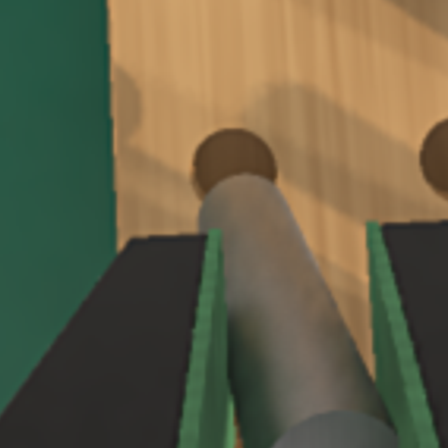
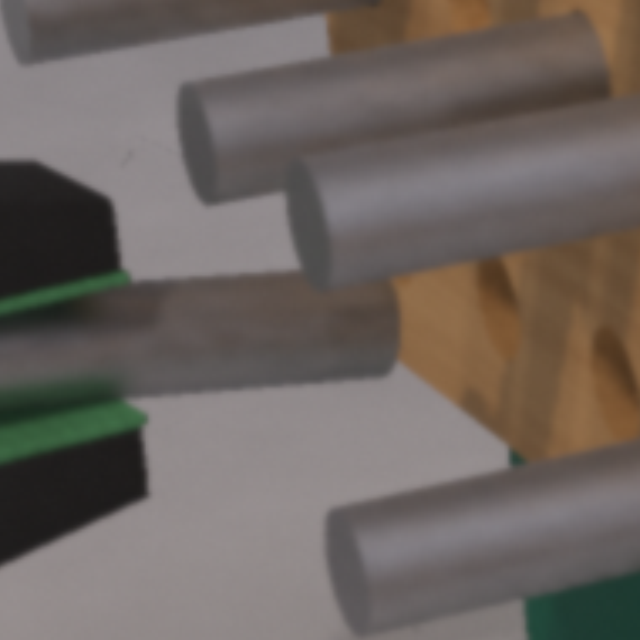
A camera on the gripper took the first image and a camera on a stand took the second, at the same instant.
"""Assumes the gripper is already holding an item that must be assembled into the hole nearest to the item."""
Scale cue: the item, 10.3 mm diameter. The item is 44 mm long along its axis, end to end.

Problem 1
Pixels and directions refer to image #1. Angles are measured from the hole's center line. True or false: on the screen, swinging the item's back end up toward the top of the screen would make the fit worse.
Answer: False
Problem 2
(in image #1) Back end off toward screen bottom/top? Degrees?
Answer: Toward screen bottom, 5°
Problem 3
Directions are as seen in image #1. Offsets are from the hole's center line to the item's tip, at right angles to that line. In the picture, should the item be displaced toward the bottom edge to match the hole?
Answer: No
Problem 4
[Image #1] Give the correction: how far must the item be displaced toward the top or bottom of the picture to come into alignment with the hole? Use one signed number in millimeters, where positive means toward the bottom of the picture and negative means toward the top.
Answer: -2 mm
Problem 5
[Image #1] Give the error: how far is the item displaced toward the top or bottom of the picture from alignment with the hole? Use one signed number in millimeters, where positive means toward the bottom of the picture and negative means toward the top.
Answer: +2 mm
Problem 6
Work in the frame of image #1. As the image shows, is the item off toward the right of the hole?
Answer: Yes
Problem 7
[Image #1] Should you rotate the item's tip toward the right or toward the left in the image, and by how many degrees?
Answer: Toward the right, 9°
